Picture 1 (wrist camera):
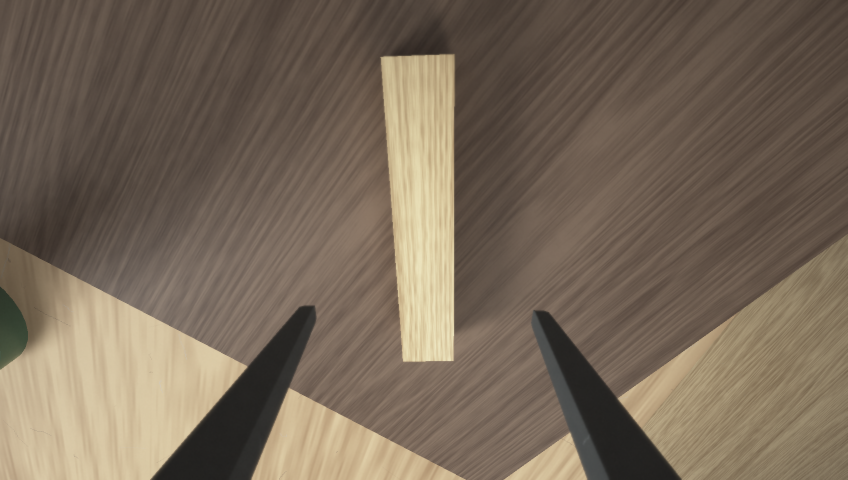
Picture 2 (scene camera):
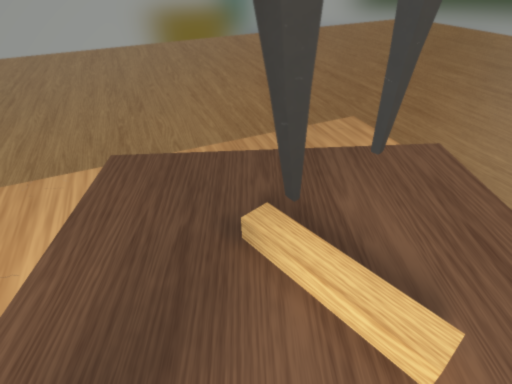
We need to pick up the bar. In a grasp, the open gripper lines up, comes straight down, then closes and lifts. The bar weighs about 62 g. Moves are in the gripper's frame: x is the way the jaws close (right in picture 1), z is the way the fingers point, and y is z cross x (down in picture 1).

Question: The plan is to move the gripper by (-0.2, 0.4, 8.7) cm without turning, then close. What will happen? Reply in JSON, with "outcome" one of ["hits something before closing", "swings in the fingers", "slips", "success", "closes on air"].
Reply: {"outcome": "success"}
